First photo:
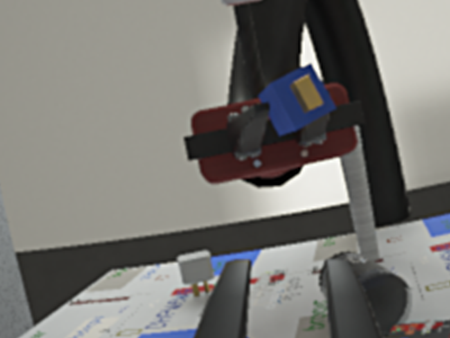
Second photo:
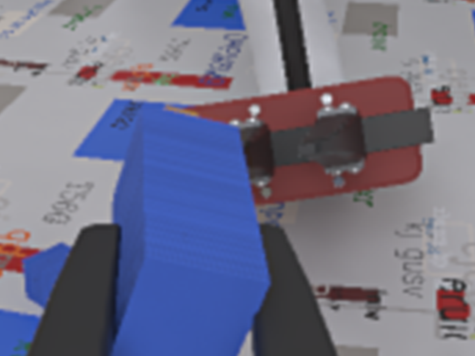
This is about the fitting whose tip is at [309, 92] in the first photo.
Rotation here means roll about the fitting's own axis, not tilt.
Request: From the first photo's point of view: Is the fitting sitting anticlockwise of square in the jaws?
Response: yes

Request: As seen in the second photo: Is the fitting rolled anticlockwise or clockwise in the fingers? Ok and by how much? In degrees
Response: 17° clockwise

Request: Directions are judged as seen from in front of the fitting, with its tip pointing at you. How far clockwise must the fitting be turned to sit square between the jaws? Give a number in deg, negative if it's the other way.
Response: 17

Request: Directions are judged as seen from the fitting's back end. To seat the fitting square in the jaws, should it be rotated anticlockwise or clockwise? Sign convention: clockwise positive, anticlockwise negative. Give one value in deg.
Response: -17
